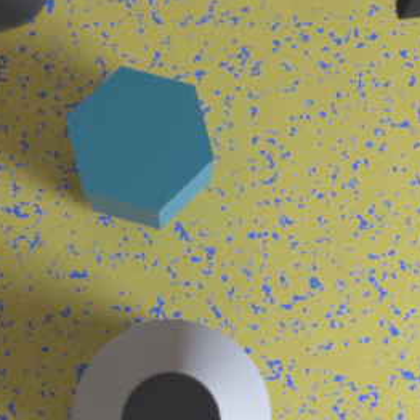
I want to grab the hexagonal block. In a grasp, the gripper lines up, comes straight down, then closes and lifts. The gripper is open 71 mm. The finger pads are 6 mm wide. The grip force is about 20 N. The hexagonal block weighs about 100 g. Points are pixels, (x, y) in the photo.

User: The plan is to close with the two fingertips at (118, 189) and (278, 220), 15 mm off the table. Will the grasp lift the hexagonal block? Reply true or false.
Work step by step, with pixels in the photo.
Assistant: Way in: a finger hits the hexagonal block at (103, 164).
Answer: false
